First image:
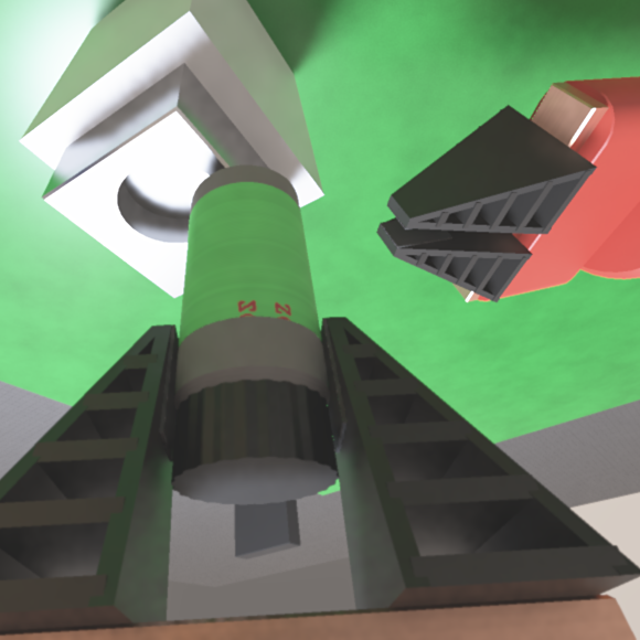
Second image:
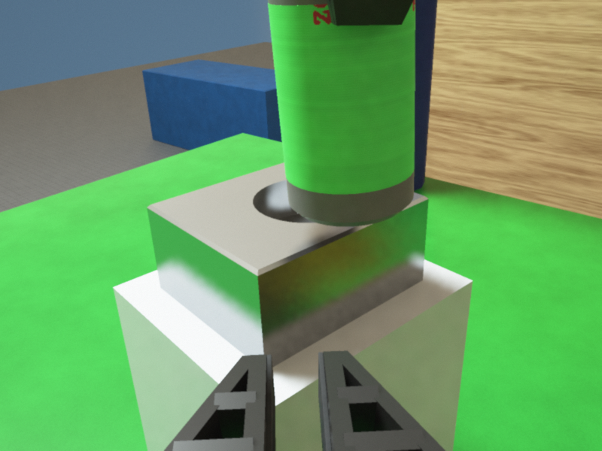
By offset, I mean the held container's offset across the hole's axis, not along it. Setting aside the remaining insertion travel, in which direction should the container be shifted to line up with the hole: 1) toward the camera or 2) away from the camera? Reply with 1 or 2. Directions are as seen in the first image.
2
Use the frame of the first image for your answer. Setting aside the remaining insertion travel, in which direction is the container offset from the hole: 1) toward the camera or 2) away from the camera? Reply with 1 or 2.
1
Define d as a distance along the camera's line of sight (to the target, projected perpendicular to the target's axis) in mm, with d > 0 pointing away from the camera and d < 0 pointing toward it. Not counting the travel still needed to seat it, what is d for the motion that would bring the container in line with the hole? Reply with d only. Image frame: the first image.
9.3
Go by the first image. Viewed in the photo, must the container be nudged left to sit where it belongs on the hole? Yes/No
Yes
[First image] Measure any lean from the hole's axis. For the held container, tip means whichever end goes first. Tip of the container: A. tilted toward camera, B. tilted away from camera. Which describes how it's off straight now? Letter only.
A
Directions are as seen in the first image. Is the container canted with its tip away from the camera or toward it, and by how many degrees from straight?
Tip toward the camera, 3°
